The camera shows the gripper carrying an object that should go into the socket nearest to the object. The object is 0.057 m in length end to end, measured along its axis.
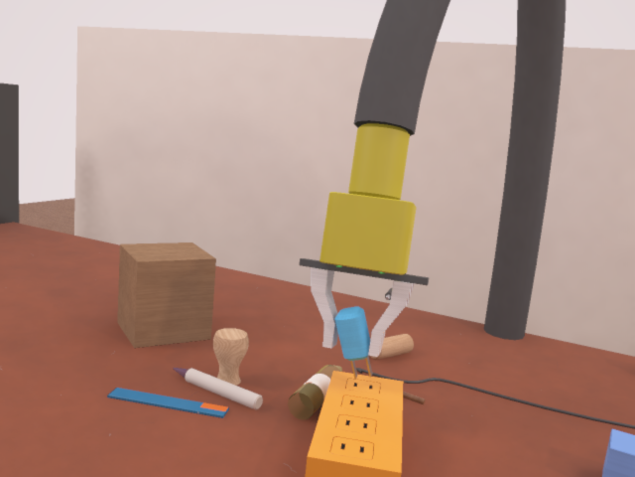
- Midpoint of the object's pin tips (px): [363, 376]
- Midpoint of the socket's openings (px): [363, 385]
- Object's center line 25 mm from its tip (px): [357, 348]
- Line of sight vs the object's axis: 67.8°
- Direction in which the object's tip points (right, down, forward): [0.22, 0.96, 0.15]
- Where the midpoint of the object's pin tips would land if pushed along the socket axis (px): [362, 385]
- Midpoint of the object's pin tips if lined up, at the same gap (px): [364, 376]

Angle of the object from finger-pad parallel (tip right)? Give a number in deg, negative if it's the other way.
18.5

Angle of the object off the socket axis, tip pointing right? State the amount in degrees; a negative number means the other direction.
18.6

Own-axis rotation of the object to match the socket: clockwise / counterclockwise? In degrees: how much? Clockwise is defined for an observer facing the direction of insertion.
5.6° counterclockwise

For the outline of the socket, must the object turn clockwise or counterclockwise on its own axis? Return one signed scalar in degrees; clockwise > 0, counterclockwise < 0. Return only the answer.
-5.6
